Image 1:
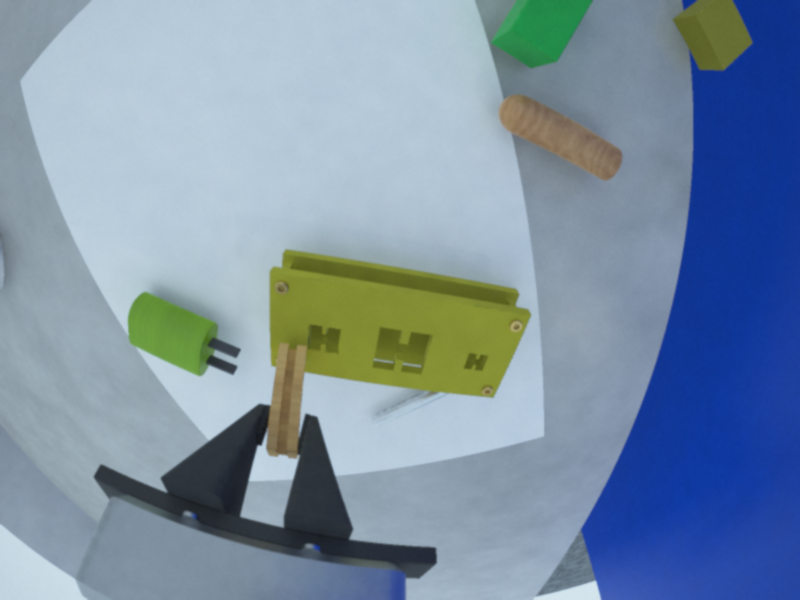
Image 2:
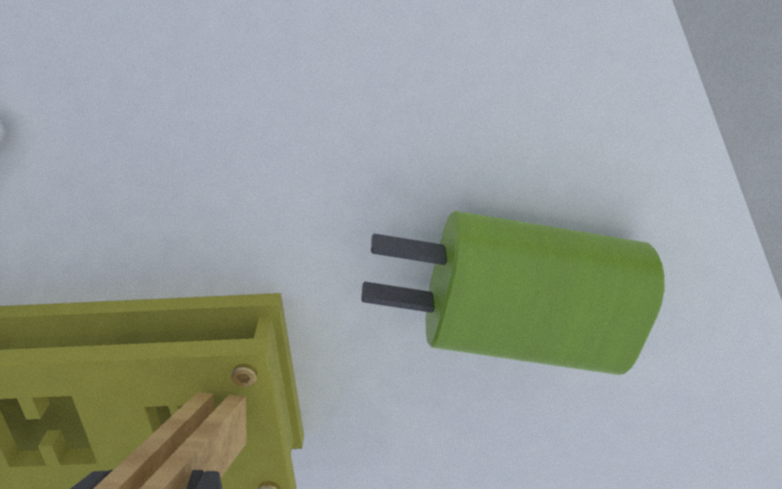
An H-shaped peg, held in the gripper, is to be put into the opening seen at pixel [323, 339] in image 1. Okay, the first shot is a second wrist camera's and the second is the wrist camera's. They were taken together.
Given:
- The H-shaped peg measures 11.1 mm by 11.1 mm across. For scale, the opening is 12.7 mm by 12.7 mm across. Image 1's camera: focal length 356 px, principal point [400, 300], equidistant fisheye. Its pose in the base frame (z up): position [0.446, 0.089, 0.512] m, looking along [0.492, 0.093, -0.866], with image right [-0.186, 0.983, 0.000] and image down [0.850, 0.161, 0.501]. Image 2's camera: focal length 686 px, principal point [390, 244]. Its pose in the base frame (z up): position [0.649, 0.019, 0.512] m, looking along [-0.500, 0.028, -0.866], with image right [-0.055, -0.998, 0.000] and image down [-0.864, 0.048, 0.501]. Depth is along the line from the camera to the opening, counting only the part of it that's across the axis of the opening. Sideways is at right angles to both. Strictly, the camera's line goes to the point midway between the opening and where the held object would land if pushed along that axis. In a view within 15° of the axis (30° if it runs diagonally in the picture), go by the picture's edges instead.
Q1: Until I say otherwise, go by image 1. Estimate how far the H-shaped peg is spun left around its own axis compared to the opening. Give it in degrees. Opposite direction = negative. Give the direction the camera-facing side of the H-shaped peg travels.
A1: -3
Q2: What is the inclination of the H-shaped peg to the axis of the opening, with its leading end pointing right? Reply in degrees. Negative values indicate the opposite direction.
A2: -11
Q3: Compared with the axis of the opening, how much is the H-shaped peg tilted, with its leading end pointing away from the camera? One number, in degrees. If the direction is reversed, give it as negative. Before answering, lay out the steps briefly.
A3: If it were straight, the H-shaped peg would be seen about 42° from end-on
It's seen about 61° from end-on
Its back end leans 61 - 42 = 19° away from the camera, so its leading end points towards the camera
So: -19
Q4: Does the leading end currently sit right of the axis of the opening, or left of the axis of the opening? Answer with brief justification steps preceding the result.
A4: Leading end at [293, 350], opening at [323, 339]
Gap along the axis ≈ 3.5 mm
Pushed straight in, it lands at [295, 345]
Its miss has a component of 25.2 px left
Scale that way ≈ 2.38 px/mm
Offset = 25.2 / 2.38 = 10.6 mm
So: Left
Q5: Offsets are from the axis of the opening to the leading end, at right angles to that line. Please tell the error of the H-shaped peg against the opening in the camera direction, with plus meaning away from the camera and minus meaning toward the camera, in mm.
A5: +8.3 mm
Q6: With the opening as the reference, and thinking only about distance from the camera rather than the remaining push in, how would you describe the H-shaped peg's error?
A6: Further from the camera than the target
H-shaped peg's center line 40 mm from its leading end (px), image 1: [283, 444]
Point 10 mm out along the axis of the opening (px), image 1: [319, 354]
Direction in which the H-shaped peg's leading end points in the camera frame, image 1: [-0.05, -0.78, 0.62]
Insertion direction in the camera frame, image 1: [0.00, -0.50, 0.87]
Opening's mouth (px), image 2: [178, 427]
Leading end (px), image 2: [222, 417]
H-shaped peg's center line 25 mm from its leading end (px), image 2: [172, 472]
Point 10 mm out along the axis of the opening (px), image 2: [165, 460]
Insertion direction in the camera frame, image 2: [0.00, -0.50, 0.87]
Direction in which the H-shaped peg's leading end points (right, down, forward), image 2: [0.13, -0.17, 0.98]
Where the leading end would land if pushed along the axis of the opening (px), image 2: [225, 406]
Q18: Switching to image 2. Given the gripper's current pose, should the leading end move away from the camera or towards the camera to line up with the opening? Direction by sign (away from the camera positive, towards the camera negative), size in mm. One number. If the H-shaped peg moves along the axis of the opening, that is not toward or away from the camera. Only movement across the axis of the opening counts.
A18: +10.2
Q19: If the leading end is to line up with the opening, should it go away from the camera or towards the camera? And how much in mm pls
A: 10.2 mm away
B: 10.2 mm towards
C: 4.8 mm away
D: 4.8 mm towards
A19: A
